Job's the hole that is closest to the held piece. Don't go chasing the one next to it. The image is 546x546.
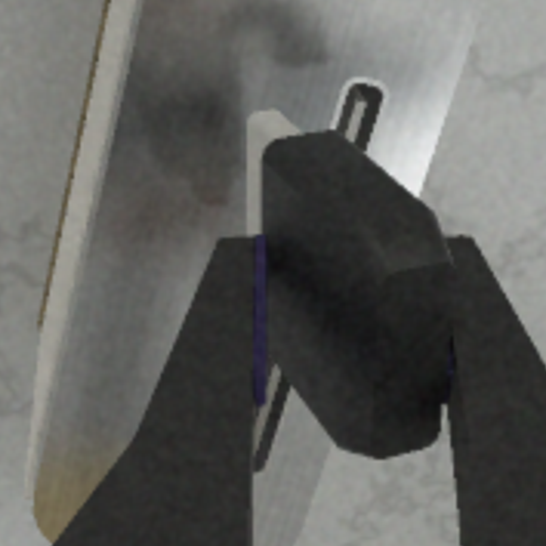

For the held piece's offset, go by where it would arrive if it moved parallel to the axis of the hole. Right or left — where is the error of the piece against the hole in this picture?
Left
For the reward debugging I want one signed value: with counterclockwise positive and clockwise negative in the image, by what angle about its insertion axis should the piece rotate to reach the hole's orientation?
-15°
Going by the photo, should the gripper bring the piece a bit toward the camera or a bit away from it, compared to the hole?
A bit away from the camera, 5.6 mm.
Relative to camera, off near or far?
Near
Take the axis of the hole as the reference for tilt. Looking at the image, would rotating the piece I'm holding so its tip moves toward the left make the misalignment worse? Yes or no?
Yes
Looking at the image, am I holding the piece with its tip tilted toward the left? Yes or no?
Yes
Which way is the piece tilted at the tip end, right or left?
Left
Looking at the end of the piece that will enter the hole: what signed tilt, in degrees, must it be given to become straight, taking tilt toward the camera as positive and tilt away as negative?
-8°
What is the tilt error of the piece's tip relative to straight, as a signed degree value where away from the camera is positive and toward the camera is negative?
-8°
